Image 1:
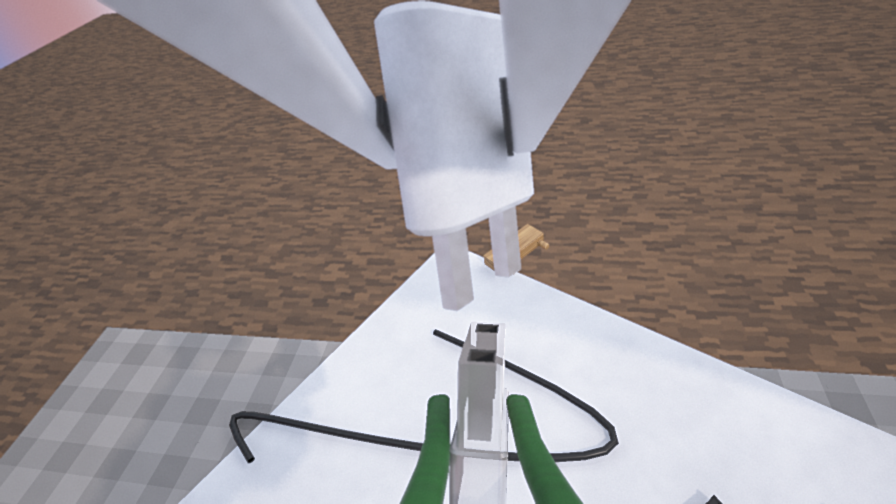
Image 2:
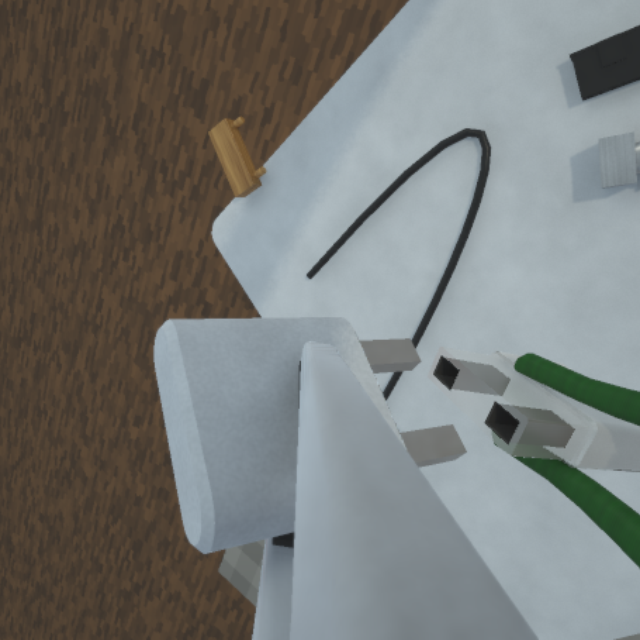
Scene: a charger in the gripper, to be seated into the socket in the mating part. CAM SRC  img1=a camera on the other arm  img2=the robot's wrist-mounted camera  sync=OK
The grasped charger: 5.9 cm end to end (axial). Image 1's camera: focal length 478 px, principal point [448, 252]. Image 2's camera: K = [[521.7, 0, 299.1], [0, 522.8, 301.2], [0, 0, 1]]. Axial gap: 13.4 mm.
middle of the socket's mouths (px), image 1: [484, 340]
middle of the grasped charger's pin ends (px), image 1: [485, 288]
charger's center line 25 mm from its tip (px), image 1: [473, 182]
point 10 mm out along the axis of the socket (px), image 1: [485, 300]
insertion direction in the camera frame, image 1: [-0.01, 0.99, 0.12]
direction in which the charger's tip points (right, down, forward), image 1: [0.13, 0.96, 0.26]
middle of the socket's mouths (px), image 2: [471, 395]
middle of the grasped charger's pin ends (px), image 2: [433, 395]
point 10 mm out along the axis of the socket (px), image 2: [438, 391]
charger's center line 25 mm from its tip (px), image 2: [340, 406]
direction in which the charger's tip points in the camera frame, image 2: [0.87, 0.00, 0.50]
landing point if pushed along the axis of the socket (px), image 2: [478, 401]
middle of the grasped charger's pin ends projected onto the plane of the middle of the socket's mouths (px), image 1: [484, 344]

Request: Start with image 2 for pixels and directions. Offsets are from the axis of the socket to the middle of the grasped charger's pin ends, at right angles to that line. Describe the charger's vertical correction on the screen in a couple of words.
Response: Move it up

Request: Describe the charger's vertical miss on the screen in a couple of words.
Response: Too far down

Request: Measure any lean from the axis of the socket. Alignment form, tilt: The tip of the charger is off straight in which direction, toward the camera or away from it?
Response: The tip is off straight by 5° away from the camera.

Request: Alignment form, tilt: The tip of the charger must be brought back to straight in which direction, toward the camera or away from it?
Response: The tip must be brought back 5° toward the camera.

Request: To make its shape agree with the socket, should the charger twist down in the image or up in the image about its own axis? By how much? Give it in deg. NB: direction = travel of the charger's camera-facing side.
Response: 29° up

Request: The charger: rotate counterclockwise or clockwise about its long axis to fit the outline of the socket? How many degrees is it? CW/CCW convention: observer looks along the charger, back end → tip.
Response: 29° counterclockwise

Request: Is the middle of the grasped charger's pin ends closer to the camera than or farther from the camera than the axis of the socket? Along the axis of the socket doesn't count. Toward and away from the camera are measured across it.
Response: closer

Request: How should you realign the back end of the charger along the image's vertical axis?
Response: Tilt it up

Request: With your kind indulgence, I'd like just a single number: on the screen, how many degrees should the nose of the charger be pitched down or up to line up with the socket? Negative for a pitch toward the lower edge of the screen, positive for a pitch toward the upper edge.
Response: -10°

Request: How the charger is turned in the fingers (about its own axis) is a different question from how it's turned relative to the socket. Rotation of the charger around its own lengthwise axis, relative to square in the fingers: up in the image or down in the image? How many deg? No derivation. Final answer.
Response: 29° down
